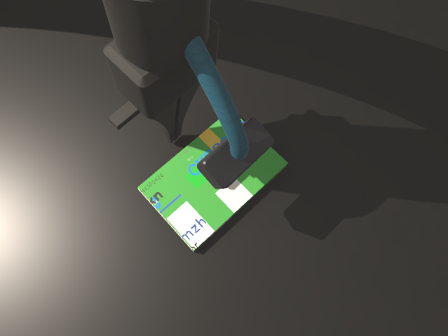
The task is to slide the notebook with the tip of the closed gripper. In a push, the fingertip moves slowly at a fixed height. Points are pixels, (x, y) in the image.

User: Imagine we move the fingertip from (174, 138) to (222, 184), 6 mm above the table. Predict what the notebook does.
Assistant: It slides along with almost no turn.
